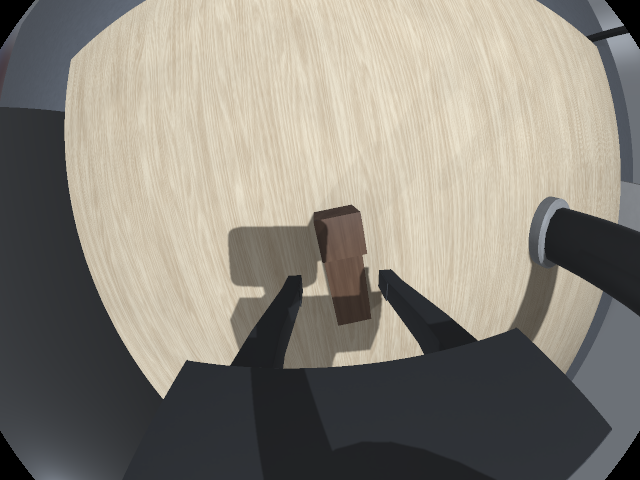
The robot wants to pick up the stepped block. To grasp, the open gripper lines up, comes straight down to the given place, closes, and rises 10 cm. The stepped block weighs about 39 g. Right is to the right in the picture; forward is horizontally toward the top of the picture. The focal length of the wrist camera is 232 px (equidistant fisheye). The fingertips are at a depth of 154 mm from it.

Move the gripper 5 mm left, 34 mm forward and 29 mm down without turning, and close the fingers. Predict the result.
It's held firmly, and lifts cleanly.

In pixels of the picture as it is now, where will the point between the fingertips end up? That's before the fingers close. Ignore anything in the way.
[331, 222]

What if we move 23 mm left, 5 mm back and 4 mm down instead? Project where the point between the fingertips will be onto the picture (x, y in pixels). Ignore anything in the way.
[307, 285]

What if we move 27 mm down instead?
[337, 265]

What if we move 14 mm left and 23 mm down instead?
[319, 268]
